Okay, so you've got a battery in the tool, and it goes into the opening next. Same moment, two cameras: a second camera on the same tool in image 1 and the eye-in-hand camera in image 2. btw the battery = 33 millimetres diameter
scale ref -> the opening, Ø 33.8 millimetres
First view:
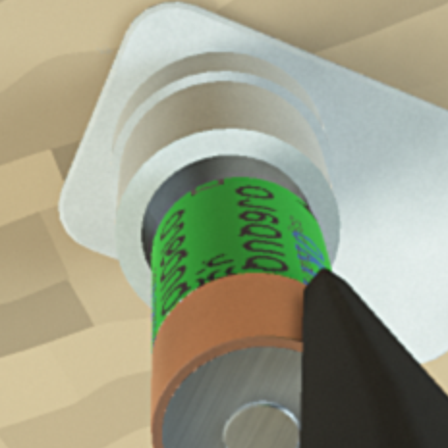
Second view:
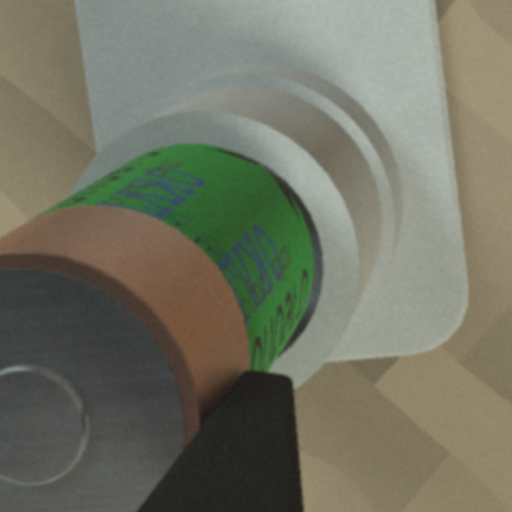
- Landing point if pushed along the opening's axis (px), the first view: (236, 241)
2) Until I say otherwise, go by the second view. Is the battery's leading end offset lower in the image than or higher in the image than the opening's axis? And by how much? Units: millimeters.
Higher, 2.2 mm
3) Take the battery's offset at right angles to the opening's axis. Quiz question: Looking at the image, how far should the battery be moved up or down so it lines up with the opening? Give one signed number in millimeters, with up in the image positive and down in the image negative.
-2.2 mm
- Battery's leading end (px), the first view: (238, 256)
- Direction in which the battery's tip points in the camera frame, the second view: [0.12, -0.12, 0.99]
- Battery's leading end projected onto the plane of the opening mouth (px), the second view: (207, 249)
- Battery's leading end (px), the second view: (196, 260)
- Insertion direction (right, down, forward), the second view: [0.11, -0.12, 0.99]
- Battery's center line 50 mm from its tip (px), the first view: (256, 394)
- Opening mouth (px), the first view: (227, 235)
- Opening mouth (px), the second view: (206, 263)
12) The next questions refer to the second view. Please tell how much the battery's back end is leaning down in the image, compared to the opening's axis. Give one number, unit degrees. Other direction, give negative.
0.0
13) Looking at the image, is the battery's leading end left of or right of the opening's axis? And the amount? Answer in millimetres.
Right, 0.2 mm
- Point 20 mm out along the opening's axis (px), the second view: (169, 303)
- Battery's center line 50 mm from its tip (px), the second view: (71, 383)
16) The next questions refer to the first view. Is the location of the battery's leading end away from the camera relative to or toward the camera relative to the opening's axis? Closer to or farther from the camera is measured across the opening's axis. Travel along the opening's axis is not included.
Away
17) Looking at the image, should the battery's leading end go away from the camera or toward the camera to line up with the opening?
Toward
